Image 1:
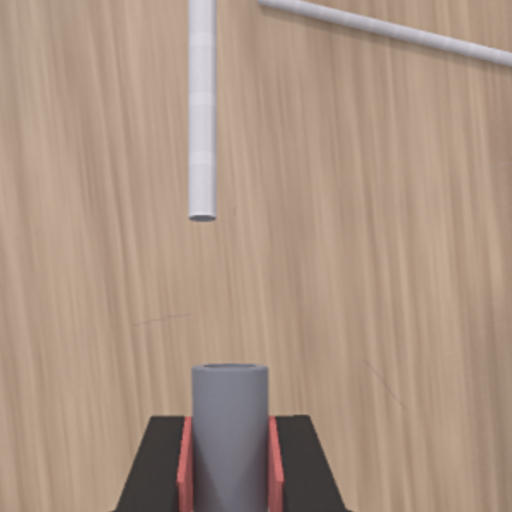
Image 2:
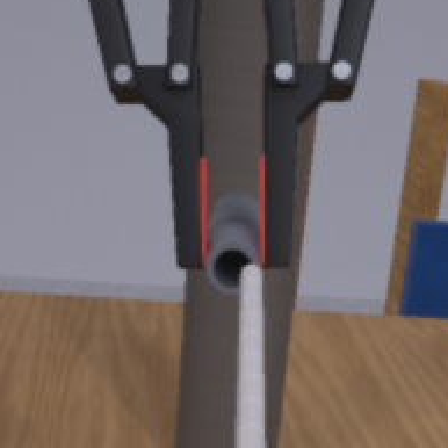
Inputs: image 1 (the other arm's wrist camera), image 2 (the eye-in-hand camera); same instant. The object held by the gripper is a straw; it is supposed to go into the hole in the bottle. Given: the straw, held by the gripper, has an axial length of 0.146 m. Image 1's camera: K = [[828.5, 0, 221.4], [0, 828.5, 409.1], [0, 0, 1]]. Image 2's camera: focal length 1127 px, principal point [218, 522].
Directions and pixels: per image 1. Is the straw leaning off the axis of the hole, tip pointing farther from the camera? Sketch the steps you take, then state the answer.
If it were straight, the straw would be seen about 95° from end-on
It's seen about 104° from end-on
Its back end leans 104 - 95 = 9° farther from the camera, so its tip points closer to the camera
Final answer: No
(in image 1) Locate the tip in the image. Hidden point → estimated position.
[202, 218]
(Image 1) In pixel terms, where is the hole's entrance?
[230, 365]
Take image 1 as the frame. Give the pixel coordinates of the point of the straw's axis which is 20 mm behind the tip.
[202, 109]
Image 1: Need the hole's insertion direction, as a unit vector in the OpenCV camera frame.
[0.00, 0.99, 0.13]
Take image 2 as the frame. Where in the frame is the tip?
[251, 275]
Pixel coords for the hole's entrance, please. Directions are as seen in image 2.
[232, 268]
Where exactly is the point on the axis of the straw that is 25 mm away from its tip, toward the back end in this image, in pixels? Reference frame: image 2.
[251, 312]
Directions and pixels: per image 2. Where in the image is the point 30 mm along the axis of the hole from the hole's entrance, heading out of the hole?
[230, 289]
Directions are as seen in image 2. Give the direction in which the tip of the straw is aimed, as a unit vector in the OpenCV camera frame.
[0.03, -0.52, 0.85]
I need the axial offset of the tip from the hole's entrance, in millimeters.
27.1
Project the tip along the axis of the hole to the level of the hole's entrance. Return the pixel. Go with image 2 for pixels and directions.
[251, 257]
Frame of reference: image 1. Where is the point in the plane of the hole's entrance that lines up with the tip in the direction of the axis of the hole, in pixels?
[203, 367]
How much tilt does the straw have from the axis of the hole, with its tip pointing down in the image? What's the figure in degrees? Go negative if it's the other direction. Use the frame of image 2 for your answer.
-9
